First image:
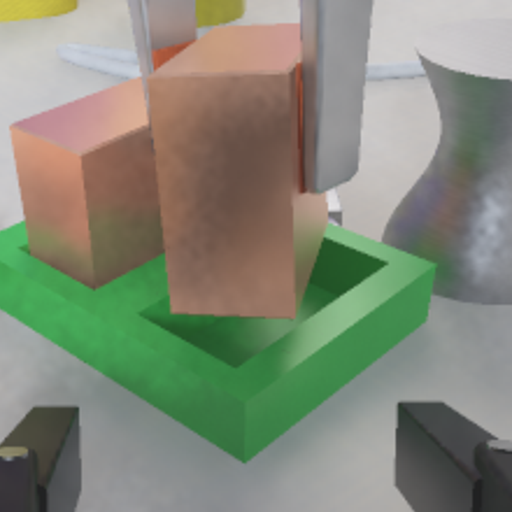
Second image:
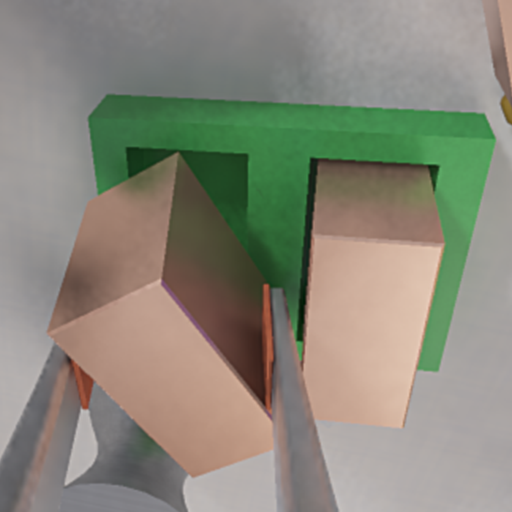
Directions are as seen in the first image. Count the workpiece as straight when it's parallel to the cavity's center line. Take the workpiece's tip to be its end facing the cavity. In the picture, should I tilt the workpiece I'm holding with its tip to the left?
Yes
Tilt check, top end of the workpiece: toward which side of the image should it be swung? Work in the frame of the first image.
Right
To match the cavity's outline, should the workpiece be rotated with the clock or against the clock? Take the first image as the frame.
with
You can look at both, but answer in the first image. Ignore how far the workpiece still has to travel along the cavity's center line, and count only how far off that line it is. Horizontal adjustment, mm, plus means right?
2.4 mm
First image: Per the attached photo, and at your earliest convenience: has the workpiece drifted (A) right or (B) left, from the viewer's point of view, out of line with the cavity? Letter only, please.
B
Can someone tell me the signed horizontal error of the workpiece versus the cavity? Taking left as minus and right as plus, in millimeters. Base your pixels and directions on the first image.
-2.4 mm
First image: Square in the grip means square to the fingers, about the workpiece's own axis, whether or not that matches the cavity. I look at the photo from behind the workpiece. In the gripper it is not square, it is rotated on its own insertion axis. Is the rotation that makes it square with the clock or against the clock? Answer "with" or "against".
with
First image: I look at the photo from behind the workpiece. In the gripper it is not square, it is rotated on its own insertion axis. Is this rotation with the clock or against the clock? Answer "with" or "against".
against
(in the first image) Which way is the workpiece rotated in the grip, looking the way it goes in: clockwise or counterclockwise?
counterclockwise
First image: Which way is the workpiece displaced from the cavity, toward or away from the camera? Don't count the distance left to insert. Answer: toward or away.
toward
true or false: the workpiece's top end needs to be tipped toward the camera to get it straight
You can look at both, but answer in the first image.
true
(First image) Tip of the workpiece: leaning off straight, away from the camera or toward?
Toward
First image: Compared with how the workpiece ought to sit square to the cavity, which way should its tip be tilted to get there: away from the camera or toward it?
Away from the camera
